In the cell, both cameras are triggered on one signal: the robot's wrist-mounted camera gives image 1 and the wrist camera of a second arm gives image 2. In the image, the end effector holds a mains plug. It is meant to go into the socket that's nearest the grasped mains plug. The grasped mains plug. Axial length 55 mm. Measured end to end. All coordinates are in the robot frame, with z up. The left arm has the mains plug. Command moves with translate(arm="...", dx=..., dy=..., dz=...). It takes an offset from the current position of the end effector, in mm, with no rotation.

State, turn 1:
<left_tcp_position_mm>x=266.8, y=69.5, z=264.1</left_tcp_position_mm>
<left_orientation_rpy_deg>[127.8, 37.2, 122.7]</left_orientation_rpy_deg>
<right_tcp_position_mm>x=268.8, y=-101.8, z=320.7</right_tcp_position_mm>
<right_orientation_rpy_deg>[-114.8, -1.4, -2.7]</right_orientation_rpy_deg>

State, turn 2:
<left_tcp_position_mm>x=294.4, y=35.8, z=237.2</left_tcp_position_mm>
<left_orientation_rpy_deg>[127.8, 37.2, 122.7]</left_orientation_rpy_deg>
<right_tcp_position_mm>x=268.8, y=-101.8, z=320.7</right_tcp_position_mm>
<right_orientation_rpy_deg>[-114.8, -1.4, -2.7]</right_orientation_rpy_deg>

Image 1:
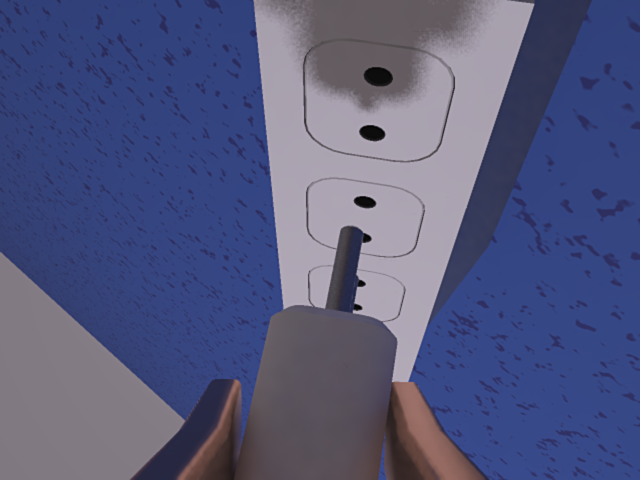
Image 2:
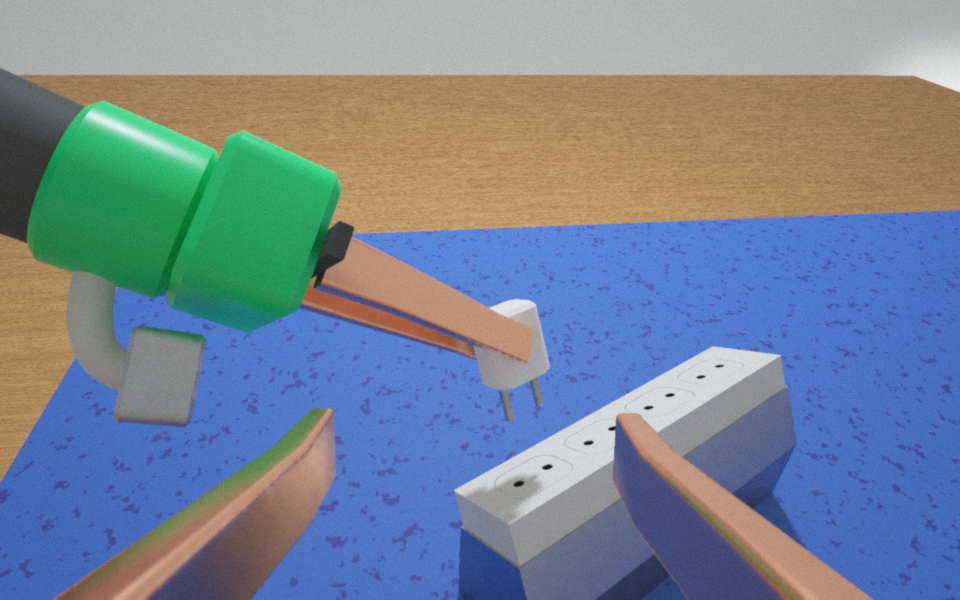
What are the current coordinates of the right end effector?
x=268.8, y=-101.8, z=320.7
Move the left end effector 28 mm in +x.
translate(arm="left", dx=28.0, dy=0.0, dz=0.0)
